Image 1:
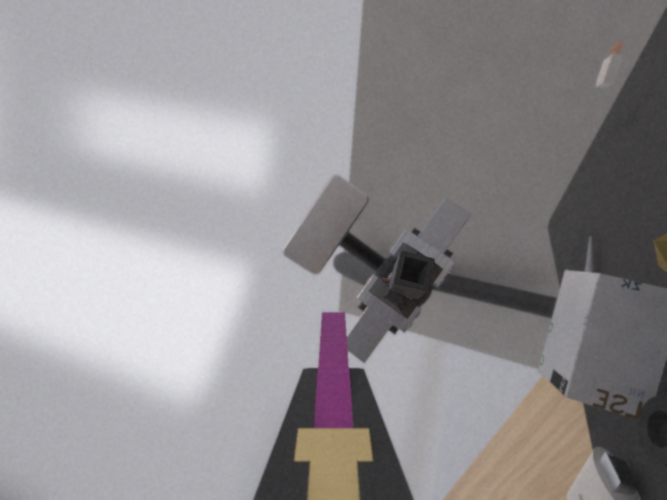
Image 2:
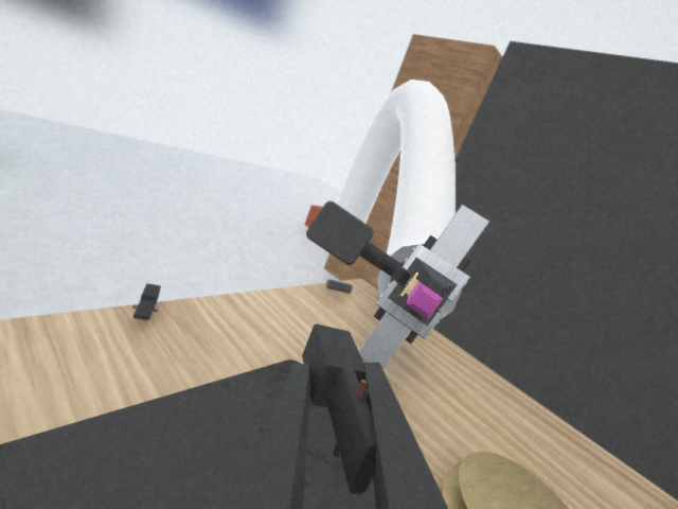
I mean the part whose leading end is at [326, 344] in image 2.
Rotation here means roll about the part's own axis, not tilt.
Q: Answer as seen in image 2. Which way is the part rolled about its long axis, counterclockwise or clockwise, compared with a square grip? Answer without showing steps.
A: clockwise
